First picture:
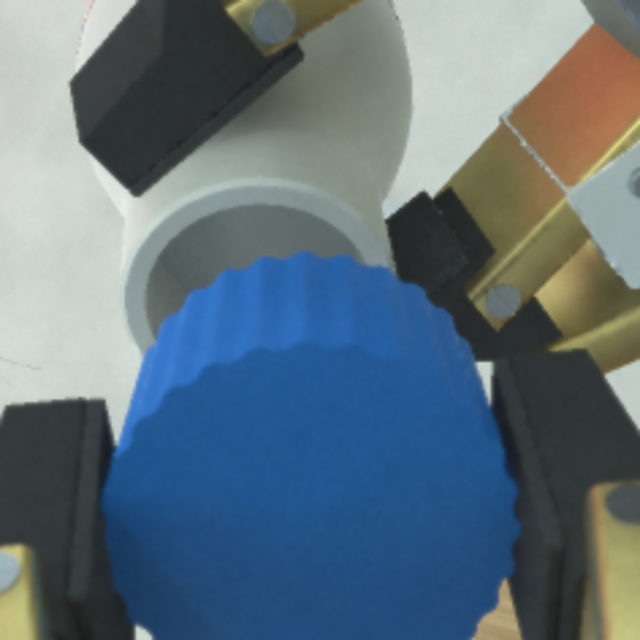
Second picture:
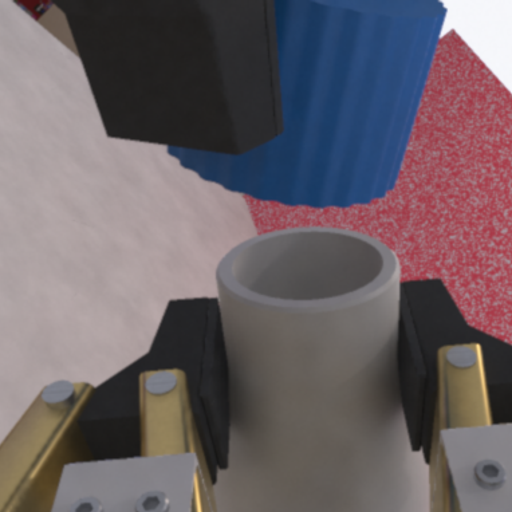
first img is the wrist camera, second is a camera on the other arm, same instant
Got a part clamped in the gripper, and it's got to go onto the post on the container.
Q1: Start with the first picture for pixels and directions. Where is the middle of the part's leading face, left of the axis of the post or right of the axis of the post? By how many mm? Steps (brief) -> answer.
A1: Leading end at (310, 419), post at (260, 304)
Gap along the axis ≈ 20.2 mm
Pushed straight on, it lands at (298, 307)
Its miss has a component of 37.0 px right
Scale that way ≈ 9.0 px/mm
Offset = 37.0 / 9.0 = 4.1 mm
=> right, 4.1 mm
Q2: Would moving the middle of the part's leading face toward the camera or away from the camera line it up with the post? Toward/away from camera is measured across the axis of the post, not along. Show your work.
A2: The first picture: leading end at (310, 419), post at (260, 304)
The second picture: leading end at (282, 149), post at (307, 262)
Let g be the gap along the axis, d the offset away from the first picture's camera, and s the offset to the right in the first picture
s ≈ 4.1 mm
In the first picture it looks 11.7 mm out along the axis: 0.56 g + 0.83 d - 0.02 s = 11.7
In the second picture it looks 16.7 mm out along the axis: 0.89 g + 0.24 d - 0.38 s = 16.7
Solving: g = 20.4 mm, d = 0.4 mm
=> toward
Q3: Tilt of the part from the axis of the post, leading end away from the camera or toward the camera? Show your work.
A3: If it were straight, the part would be seen about 39° from end-on
It's seen about 25° from end-on
Its tail end leans 39 - 25 = 14° toward the camera, so its leading end points away from the camera
=> away
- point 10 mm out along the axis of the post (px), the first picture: (264, 357)
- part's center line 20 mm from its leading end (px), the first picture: (311, 516)
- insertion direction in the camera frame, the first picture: [-0.11, -0.64, 0.76]
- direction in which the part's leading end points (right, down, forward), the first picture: [-0.06, -0.43, 0.90]
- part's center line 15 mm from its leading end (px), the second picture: (301, 43)
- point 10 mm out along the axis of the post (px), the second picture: (304, 206)
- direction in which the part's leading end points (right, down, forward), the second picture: [-0.22, 0.77, 0.59]
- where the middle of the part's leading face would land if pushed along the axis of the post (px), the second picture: (291, 271)
